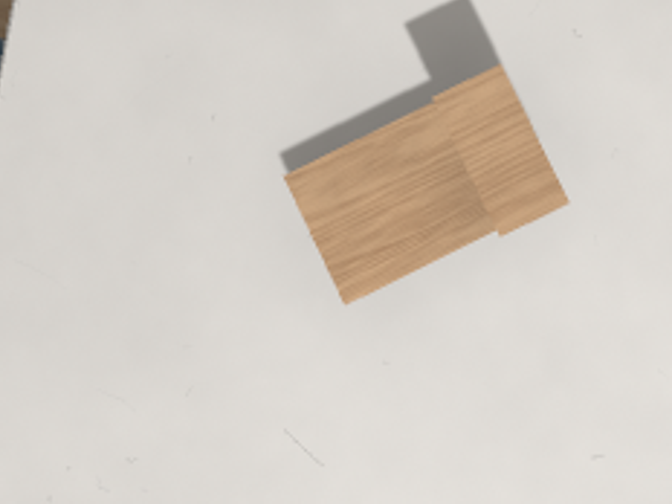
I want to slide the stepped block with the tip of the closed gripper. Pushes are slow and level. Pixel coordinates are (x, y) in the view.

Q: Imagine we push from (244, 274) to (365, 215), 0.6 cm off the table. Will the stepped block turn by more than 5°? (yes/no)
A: no
